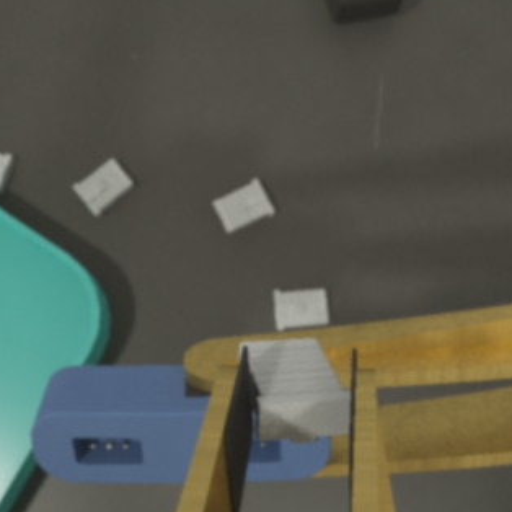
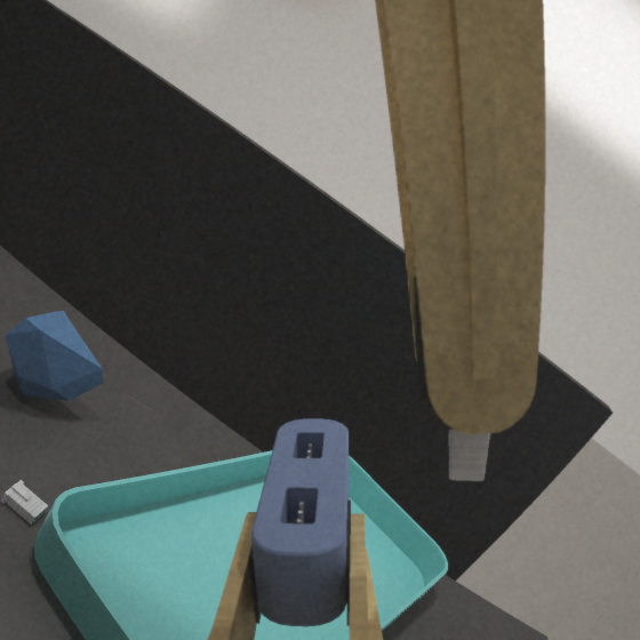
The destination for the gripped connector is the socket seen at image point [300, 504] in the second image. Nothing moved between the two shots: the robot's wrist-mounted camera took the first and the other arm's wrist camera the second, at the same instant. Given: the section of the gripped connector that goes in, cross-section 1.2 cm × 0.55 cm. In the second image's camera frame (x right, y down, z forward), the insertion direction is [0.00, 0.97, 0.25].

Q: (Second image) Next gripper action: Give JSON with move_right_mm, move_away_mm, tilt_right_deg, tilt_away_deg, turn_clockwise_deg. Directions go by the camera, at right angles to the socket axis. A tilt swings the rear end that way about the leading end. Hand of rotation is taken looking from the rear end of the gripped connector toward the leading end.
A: {"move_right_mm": -28.3, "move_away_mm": 5.5, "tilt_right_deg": 0, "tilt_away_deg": 12, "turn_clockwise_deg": -6}

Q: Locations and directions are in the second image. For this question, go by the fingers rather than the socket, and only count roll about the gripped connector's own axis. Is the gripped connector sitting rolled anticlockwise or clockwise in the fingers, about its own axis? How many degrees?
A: 6° clockwise
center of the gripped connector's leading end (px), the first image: [277, 354]
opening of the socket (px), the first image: [245, 450]
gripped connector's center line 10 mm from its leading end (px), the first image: [293, 390]
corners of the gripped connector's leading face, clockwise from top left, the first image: [239, 341], [316, 337], [313, 367], [237, 372]
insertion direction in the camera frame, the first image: [-0.13, -0.25, 0.96]
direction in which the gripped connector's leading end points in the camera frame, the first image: [-0.34, -0.25, 0.91]
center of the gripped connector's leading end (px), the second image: [465, 457]
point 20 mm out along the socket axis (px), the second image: [296, 403]
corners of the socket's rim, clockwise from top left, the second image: [286, 487], [318, 487], [314, 524], [279, 523]
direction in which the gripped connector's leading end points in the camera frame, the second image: [0.01, 0.89, 0.45]
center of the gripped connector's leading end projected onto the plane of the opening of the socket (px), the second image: [460, 523]
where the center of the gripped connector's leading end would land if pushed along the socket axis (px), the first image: [275, 313]
